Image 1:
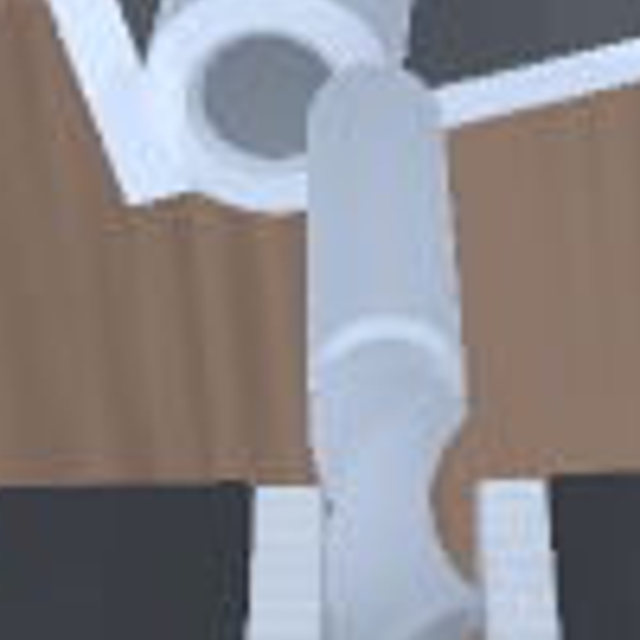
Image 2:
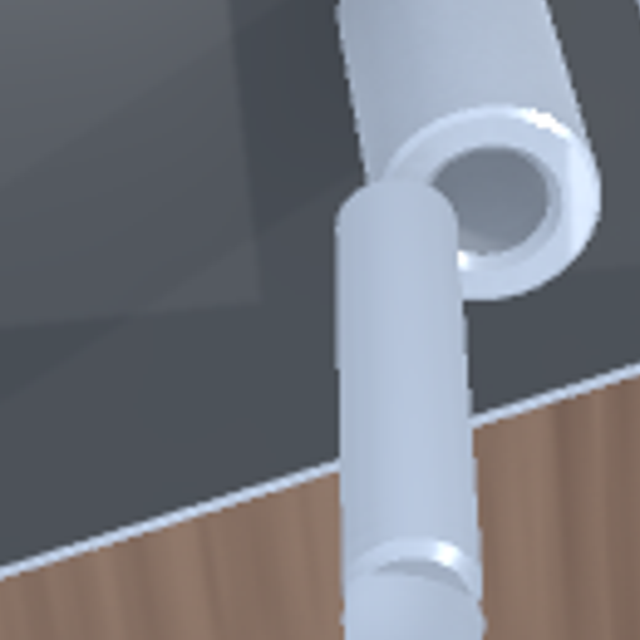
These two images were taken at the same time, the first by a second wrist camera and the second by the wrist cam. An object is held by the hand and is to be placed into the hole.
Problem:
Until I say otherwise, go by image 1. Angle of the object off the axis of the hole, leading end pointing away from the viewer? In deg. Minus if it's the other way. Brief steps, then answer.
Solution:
If it were straight, the object would be seen about 27° from end-on
It's seen about 23° from end-on
Its rear end leans 27 - 23 = 4° toward the viewer, so its leading end points away from the viewer
Answer: 4
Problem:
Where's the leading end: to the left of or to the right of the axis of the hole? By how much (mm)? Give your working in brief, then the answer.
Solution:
Leading end at (374, 120), hole at (269, 103)
Gap along the axis ≈ 1.0 mm
Pushed straight in, it lands at (376, 111)
Its miss has a component of 106.6 px to the right
Scale that way ≈ 20.6 px/mm
Offset = 106.6 / 20.6 = 5.2 mm
Answer: 5.2 mm right
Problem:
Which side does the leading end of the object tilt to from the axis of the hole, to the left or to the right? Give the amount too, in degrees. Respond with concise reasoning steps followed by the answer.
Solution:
Leading end at (374, 120)
30 mm back along its center line: (387, 397)
If it were straight, that would be at (331, 442)
The difference has a component of 47.5 px to the right
At about 23.95 px/mm, that's 47.5 / 23.95 = 2.0 mm
Its rear end leans asin(2.0 / 30) = 4° that way, so its leading end points to the left
Answer: 4° left
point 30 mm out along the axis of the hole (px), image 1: (209, 421)
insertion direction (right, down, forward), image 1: [-0.03, -0.50, 0.87]
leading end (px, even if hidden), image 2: (396, 220)
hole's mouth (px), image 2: (488, 209)
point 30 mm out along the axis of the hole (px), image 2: (571, 549)
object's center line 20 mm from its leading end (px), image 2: (407, 462)
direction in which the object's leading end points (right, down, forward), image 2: [-0.03, -0.64, 0.77]
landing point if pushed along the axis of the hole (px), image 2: (394, 211)
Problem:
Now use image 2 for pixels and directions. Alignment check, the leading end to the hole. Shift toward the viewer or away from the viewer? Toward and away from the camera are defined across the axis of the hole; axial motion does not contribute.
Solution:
away
